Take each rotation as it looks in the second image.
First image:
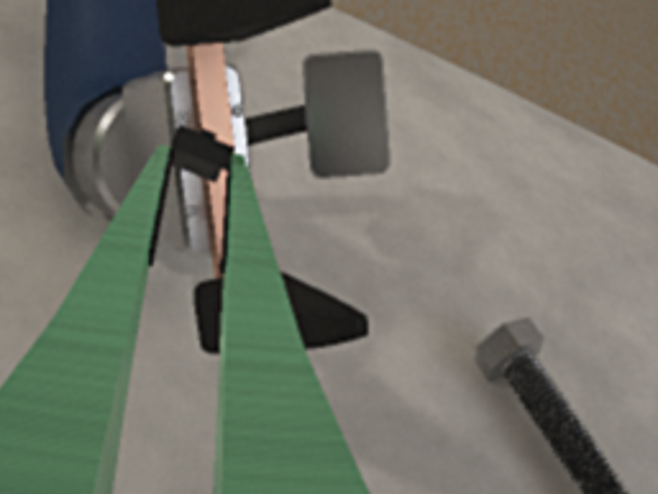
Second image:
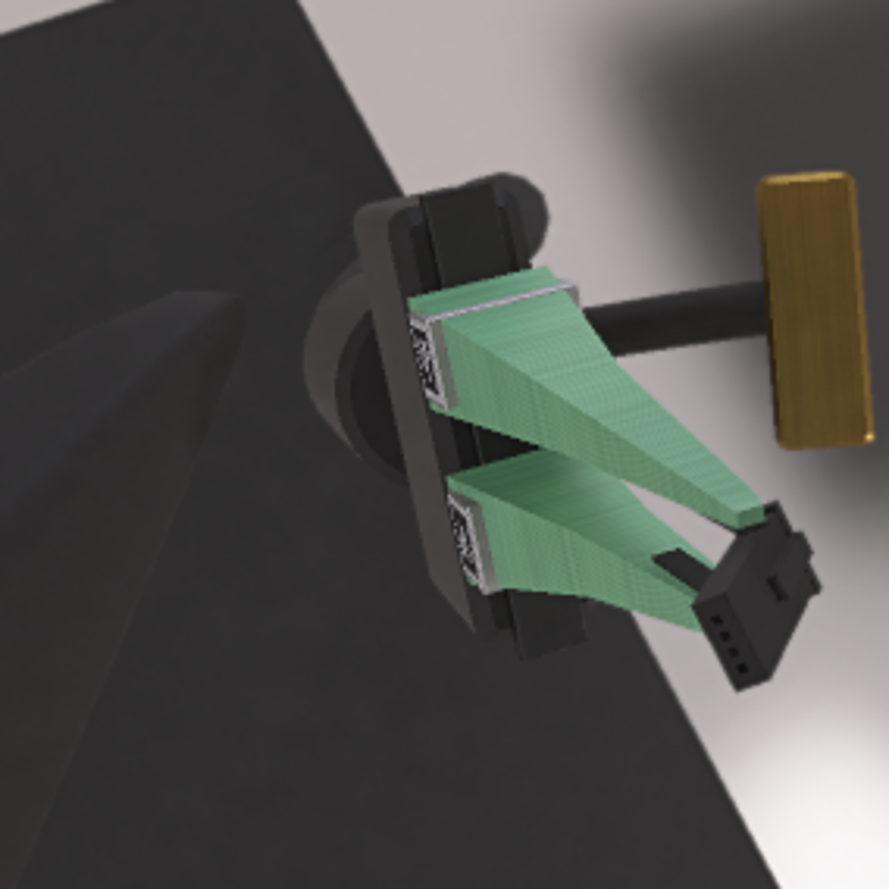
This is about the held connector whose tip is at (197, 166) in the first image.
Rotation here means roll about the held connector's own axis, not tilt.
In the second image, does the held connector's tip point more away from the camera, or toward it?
Toward

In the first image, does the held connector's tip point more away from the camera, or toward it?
Away

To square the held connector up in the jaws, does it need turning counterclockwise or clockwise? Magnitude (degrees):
Clockwise, 16.1°
